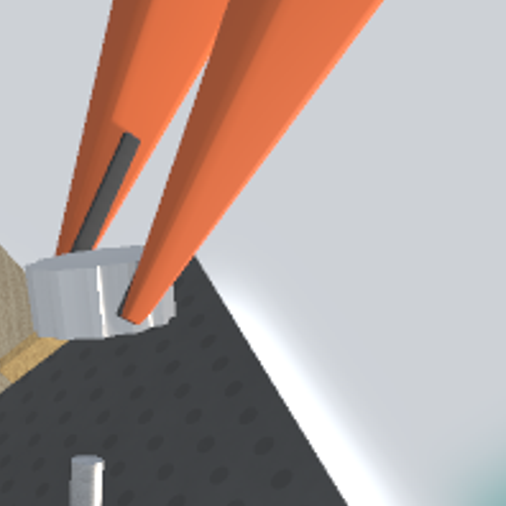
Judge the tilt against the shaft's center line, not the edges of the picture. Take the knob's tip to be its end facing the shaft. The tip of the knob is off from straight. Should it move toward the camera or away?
toward

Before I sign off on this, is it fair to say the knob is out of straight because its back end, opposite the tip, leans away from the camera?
No

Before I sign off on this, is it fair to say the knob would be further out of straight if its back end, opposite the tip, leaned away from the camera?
No

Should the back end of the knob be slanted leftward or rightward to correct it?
It should be slanted rightward.

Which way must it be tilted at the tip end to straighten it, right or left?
left

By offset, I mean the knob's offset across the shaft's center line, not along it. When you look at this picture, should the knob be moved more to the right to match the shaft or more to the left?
left

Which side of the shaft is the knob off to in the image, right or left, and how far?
Right, 2.6 mm

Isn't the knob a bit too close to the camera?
No

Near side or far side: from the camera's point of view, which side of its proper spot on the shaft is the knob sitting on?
Far side
